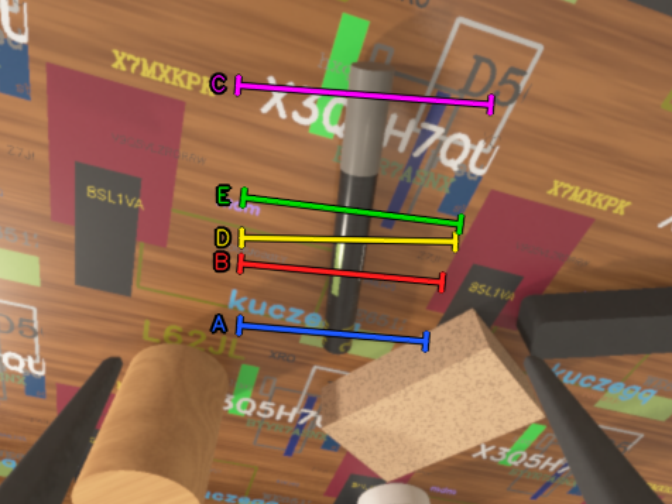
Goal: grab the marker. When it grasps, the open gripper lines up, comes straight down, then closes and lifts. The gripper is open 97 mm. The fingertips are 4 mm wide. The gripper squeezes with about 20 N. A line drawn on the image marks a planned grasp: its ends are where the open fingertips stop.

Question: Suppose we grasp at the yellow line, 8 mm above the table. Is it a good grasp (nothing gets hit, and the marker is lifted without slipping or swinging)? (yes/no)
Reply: yes
